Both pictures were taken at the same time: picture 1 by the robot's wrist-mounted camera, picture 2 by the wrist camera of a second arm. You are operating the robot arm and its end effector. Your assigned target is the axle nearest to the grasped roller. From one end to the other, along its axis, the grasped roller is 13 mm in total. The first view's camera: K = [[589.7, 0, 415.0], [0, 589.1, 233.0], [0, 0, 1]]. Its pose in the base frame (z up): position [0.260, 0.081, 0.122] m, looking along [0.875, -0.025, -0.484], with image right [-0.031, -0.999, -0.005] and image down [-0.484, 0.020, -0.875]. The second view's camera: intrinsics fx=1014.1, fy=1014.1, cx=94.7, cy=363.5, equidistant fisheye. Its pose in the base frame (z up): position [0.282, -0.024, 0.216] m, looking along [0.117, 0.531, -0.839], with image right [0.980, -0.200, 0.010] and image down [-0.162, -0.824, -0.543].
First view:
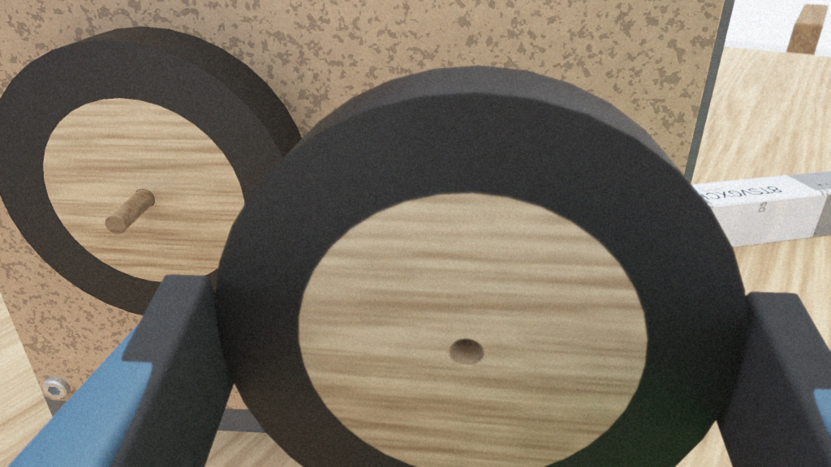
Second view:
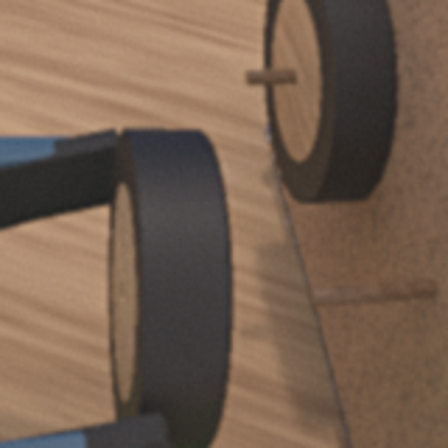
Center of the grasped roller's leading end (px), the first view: (470, 287)
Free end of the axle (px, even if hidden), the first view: (468, 235)
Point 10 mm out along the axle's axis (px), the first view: (469, 269)
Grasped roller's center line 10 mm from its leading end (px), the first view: (467, 335)
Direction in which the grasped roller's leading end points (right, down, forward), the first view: [0.12, -0.44, 0.89]
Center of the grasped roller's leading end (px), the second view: (200, 292)
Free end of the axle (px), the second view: (310, 297)
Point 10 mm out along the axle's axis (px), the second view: (255, 301)
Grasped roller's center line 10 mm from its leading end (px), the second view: (141, 292)
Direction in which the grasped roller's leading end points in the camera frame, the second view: [1.00, -0.02, 0.08]
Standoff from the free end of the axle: 20.1 mm
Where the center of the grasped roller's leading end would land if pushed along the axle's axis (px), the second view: (314, 284)
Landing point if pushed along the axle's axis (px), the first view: (469, 214)

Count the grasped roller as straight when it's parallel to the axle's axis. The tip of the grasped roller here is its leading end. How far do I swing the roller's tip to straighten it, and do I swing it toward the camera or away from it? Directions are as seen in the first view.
3°, toward the camera

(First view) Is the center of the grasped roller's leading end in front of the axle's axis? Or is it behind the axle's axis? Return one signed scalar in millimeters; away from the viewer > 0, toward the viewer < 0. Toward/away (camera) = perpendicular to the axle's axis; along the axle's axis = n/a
-3.6

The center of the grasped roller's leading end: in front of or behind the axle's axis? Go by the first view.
In front

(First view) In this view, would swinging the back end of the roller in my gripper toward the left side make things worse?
Yes

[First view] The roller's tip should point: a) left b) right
a

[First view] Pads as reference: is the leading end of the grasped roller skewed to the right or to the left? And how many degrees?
Right, 3°

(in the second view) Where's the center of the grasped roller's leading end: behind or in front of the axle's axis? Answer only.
In front
